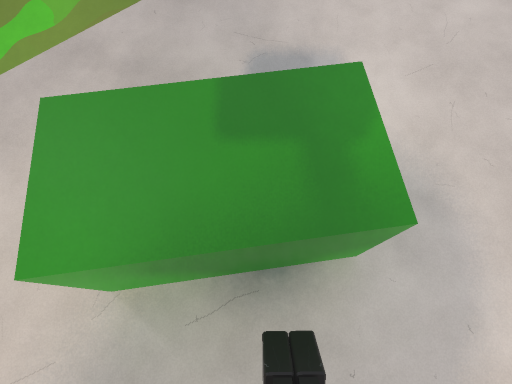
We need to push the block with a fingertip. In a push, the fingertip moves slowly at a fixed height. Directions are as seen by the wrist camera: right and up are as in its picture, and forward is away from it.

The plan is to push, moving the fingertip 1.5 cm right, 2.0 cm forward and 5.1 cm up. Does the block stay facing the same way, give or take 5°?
No.

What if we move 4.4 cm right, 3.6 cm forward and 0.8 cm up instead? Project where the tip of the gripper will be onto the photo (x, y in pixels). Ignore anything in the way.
(375, 293)
